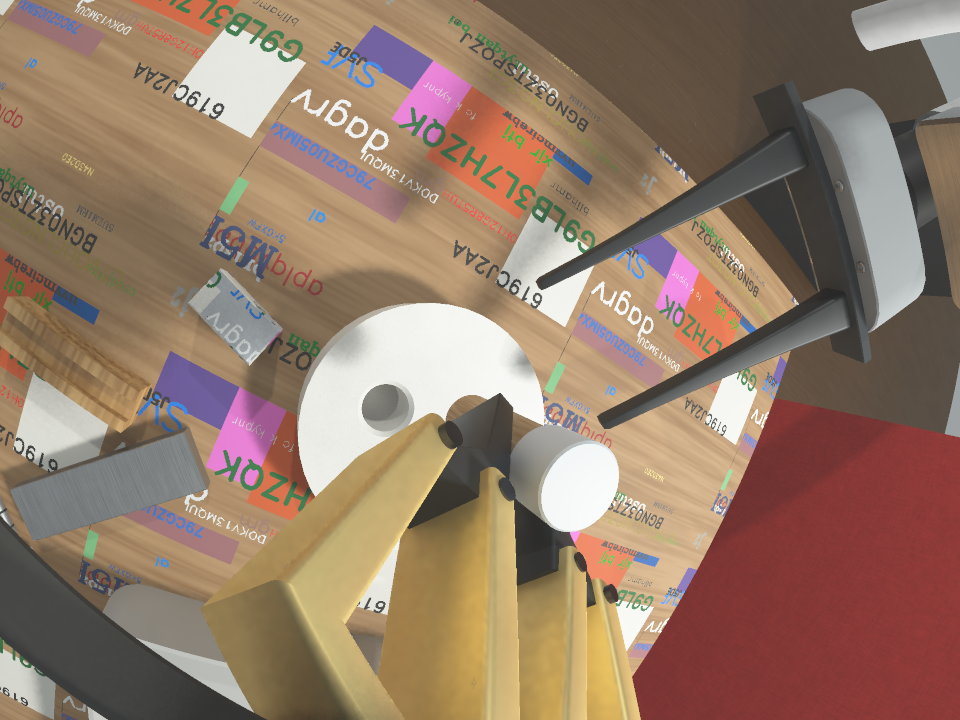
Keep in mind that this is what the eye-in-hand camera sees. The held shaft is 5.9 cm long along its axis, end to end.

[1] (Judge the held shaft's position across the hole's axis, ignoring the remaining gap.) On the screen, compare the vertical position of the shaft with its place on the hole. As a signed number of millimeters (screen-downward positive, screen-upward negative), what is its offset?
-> -2.4 mm
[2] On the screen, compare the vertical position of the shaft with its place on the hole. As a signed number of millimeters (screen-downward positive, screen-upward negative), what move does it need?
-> +2.4 mm
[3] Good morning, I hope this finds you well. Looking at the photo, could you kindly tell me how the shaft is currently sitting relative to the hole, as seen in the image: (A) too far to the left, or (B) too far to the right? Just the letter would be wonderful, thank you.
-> B
